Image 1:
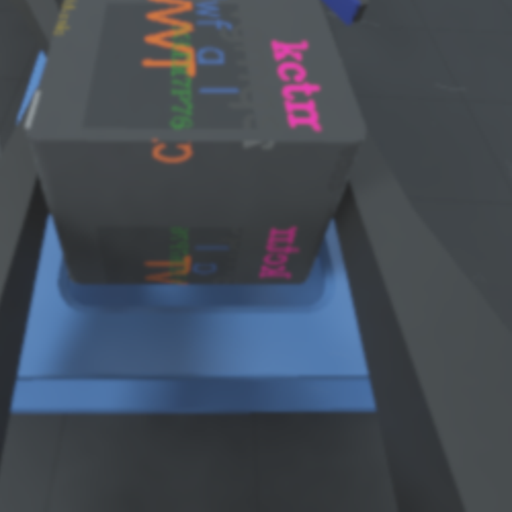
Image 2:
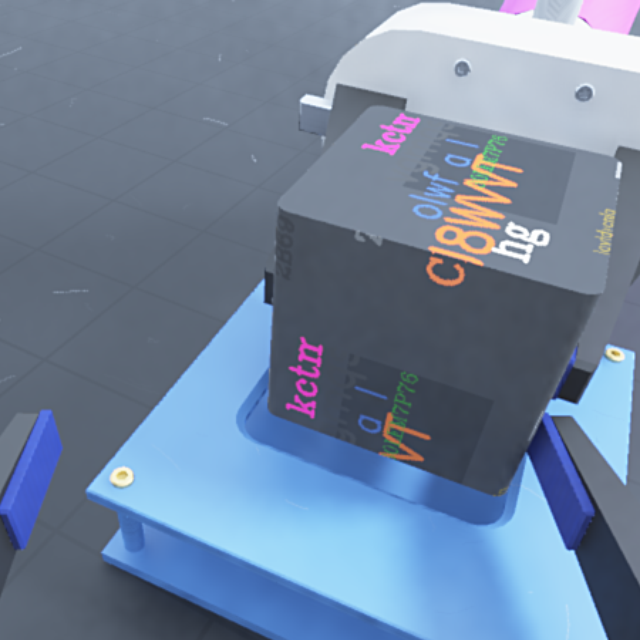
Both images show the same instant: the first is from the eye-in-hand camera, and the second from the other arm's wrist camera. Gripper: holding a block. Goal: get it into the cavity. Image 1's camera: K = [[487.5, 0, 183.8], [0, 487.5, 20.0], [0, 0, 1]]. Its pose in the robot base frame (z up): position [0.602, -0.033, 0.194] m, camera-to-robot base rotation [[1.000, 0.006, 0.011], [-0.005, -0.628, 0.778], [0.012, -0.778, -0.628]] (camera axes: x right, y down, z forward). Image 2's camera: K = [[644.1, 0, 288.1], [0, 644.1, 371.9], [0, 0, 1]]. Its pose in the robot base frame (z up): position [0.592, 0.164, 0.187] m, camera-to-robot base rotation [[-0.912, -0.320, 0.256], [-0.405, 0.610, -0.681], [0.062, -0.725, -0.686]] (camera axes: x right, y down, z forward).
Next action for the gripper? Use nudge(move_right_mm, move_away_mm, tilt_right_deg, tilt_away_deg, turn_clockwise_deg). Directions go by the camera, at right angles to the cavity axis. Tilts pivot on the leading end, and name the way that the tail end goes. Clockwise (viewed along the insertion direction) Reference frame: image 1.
nudge(1.9, 0.9, 0, 0, 0)
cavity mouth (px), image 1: (194, 183)
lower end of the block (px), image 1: (188, 176)
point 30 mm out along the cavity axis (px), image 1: (198, 111)
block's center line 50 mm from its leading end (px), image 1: (193, 36)
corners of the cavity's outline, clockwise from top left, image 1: (97, 98), (287, 99), (333, 303), (61, 303)
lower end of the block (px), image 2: (412, 375)
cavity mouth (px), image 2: (400, 388)
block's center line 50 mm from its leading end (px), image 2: (461, 190)
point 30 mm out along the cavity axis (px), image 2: (425, 291)
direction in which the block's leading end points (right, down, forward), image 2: [-0.06, 0.73, 0.68]
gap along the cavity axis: 5 mm
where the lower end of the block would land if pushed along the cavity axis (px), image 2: (409, 388)
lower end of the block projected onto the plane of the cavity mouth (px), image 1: (187, 185)
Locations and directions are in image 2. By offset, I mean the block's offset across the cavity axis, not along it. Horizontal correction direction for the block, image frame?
left
